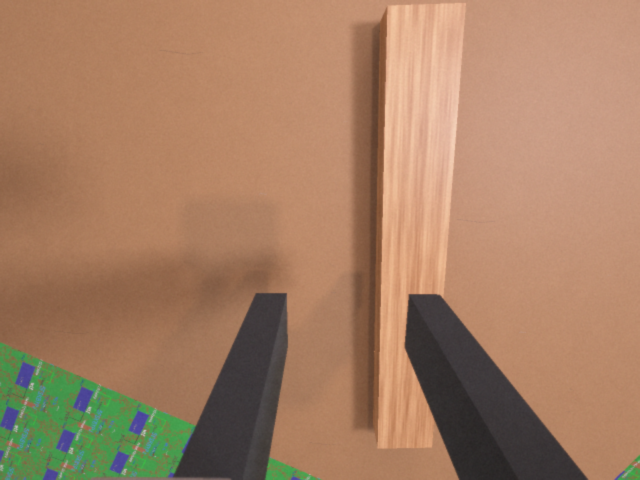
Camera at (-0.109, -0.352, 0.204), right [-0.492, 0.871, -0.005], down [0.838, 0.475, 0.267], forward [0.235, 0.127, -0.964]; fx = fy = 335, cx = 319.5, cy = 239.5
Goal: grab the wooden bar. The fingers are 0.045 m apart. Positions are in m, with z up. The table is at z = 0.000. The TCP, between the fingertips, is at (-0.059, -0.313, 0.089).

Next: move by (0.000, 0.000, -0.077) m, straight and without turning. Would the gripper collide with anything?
Yes
